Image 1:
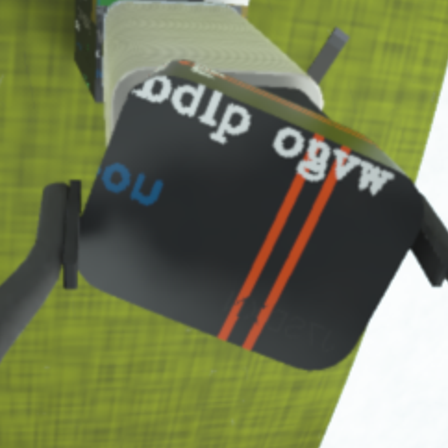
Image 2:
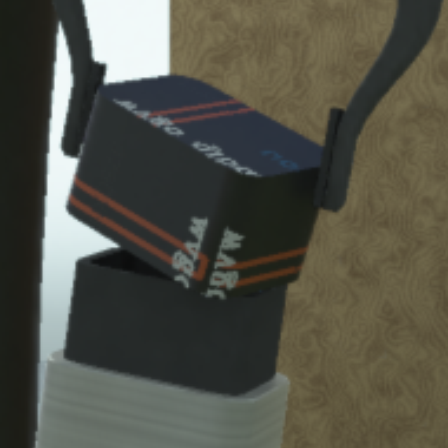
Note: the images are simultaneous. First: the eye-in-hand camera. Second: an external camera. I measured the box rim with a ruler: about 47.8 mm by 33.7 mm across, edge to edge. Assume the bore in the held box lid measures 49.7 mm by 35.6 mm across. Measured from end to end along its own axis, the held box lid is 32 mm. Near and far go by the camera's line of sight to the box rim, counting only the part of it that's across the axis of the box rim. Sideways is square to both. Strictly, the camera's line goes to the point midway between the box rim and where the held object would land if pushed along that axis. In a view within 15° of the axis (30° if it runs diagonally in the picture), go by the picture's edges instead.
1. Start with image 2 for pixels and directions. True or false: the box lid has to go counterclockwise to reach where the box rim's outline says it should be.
True.

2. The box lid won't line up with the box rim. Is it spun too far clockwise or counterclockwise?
It's spun 18° too far clockwise.

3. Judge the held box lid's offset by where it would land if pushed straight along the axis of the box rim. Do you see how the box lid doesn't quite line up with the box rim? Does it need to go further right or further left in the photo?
It needs to go further right.

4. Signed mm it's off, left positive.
1.3 mm

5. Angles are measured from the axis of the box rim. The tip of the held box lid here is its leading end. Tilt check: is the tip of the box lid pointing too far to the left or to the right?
left

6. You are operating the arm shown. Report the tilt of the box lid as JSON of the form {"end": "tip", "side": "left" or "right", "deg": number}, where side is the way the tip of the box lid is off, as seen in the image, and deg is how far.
{"end": "tip", "side": "left", "deg": 8}

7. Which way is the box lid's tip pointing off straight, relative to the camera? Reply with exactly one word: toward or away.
away

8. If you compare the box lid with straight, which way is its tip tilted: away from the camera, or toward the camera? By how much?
Away from the camera, 12 degrees

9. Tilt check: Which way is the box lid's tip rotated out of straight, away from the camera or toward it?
The tip is rotated 12° away from the camera.

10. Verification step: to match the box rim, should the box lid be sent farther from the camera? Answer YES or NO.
YES

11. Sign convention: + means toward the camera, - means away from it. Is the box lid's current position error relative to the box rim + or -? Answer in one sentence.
The error is +.

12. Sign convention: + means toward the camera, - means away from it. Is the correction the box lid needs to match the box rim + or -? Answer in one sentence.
The correction is -.

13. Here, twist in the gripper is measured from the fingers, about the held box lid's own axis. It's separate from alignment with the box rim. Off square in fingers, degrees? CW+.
+19°

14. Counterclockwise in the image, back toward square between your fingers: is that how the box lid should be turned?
Yes

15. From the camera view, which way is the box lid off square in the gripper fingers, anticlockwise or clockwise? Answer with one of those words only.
clockwise
